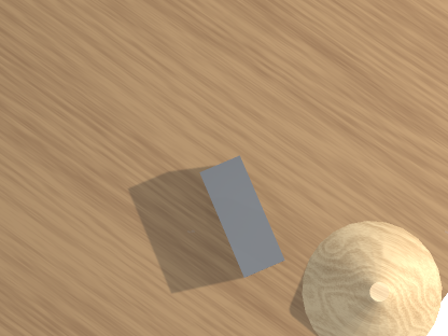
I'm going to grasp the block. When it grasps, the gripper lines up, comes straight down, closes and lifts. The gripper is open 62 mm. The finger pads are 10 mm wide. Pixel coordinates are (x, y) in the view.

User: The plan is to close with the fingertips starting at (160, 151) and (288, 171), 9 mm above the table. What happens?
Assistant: It slips out as the fingers close.
